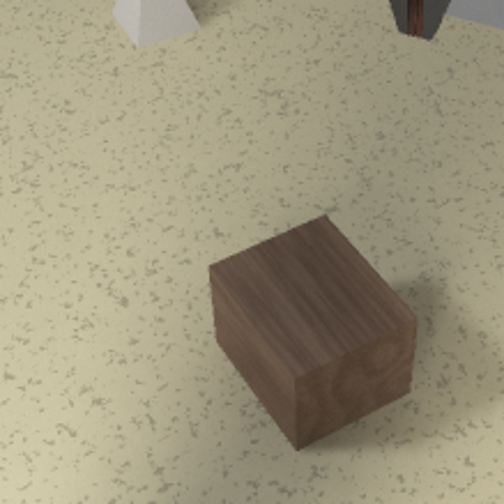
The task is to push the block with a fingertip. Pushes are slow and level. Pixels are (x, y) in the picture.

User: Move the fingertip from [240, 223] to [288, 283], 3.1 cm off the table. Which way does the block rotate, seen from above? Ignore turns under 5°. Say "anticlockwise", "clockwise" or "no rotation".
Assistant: no rotation
